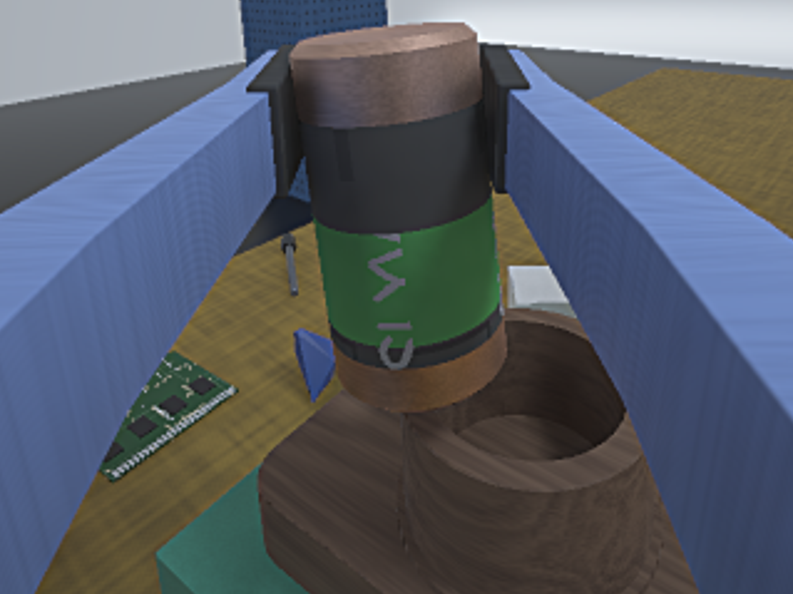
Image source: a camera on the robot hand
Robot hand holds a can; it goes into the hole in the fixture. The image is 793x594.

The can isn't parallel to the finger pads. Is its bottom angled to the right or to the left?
Right
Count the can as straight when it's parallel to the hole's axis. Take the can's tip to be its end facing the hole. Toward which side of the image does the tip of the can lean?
Right
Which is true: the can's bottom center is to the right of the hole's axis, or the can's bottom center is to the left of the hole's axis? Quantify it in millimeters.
22 mm left
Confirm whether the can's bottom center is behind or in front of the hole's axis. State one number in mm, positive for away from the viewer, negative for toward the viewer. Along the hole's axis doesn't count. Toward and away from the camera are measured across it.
-8
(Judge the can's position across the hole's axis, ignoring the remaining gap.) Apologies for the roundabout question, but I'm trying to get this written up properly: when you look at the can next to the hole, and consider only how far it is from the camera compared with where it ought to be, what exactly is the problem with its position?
It's too close to the camera
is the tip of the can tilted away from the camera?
no
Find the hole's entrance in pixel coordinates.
(524,379)
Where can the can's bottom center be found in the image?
(422,358)
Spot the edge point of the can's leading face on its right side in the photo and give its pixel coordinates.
(497,353)
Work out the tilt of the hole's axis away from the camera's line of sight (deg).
51
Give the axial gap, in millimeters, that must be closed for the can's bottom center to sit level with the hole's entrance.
12 mm
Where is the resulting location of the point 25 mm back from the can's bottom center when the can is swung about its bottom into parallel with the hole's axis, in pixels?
(417,249)
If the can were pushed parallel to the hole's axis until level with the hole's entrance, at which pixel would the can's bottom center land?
(424,405)
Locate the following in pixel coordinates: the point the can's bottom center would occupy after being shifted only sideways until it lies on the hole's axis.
(524,334)
